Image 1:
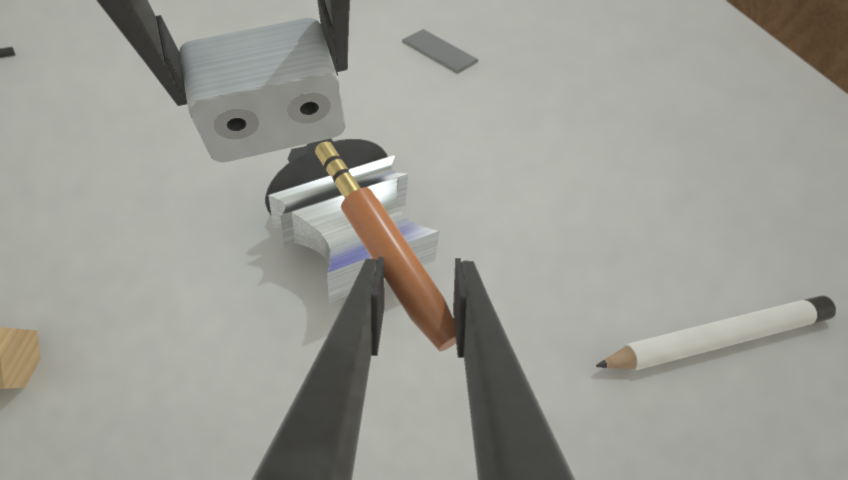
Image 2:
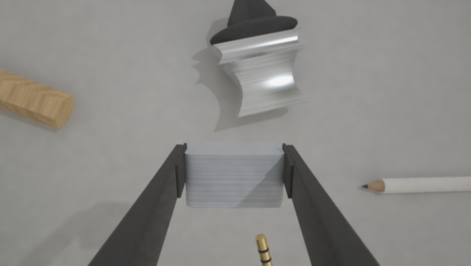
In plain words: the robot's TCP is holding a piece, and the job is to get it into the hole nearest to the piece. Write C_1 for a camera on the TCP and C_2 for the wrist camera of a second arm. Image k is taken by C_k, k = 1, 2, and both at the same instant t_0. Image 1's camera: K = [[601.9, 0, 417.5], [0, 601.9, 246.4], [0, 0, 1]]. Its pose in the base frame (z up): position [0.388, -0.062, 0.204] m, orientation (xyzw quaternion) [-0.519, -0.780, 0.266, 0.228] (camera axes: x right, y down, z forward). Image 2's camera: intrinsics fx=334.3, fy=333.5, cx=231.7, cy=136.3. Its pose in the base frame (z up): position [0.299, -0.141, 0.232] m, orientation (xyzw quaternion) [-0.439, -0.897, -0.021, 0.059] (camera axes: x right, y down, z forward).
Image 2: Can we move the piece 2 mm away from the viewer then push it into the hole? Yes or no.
No. Swing the piece's tail end 14 degrees to the left, pivoting on its tip. Then make that move, and guide it straight in.
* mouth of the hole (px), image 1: (309, 108)
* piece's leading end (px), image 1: (322, 146)
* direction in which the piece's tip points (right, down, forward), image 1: [-0.51, -0.76, 0.40]
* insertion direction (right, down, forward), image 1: [-0.29, -0.84, 0.45]
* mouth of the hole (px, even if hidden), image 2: (258, 198)
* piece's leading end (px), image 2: (259, 235)
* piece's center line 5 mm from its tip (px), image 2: (263, 249)
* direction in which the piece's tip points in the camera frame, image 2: [-0.24, -0.95, -0.17]
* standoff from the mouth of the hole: 12 mm
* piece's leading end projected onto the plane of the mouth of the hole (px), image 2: (260, 200)
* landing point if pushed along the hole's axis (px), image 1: (309, 101)
